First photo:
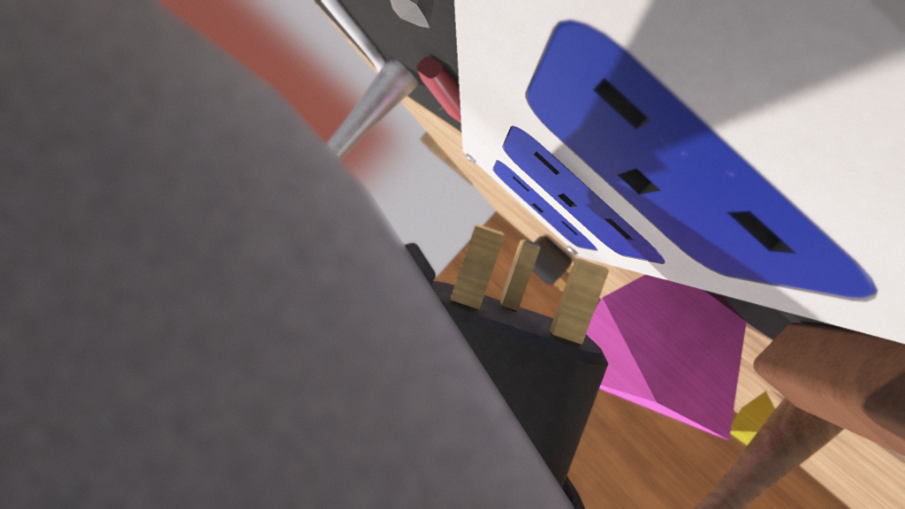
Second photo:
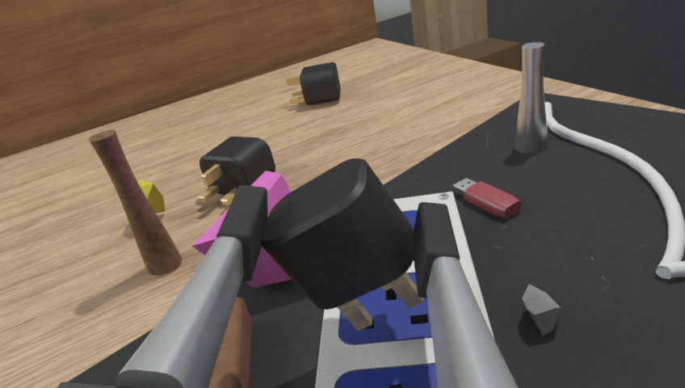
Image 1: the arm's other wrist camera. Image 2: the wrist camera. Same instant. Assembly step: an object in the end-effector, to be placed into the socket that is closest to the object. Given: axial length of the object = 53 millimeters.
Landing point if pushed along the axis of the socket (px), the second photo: (394, 323)
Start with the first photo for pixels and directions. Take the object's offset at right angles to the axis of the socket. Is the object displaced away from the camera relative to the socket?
No
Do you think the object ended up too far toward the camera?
Yes
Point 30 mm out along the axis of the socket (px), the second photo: (381, 249)
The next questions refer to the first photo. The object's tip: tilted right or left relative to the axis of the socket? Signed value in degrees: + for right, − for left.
-23
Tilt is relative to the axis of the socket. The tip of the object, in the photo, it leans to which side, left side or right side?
left
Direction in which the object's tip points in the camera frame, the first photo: [0.32, -0.94, -0.08]
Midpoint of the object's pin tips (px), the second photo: (389, 296)
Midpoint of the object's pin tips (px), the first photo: (535, 243)
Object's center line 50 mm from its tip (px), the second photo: (315, 203)
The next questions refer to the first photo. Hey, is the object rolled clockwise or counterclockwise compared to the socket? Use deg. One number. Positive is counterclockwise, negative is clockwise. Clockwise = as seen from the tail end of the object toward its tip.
0
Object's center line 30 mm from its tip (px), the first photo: (491, 366)
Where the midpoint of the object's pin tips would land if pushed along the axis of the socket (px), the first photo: (580, 193)
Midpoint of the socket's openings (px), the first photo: (573, 198)
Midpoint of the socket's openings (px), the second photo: (391, 305)
